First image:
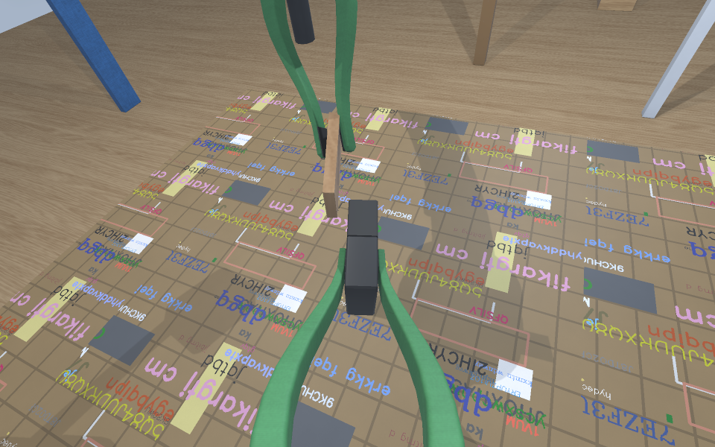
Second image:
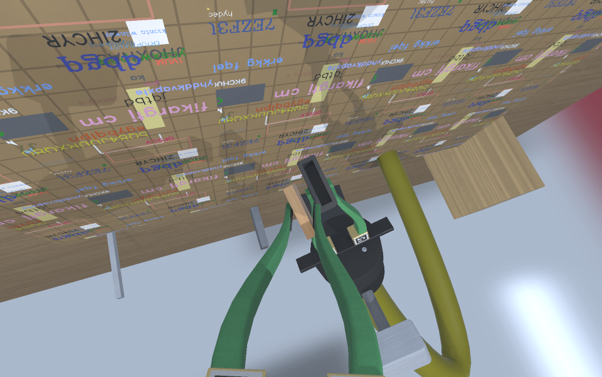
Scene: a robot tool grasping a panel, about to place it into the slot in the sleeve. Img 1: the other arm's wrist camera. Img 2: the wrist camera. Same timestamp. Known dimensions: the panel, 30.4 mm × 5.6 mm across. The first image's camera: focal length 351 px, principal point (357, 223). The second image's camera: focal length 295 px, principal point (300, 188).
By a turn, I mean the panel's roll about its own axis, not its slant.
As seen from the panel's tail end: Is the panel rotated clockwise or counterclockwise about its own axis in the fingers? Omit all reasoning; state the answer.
counterclockwise

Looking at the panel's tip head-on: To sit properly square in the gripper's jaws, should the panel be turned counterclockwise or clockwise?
counterclockwise

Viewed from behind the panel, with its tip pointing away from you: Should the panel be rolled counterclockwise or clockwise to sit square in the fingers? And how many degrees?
29 degrees clockwise
